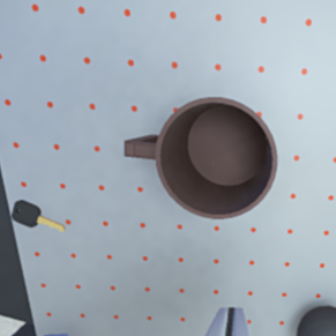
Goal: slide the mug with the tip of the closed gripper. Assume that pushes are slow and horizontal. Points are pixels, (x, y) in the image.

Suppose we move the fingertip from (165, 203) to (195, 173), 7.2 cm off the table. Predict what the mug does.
It slides along with almost no turn.
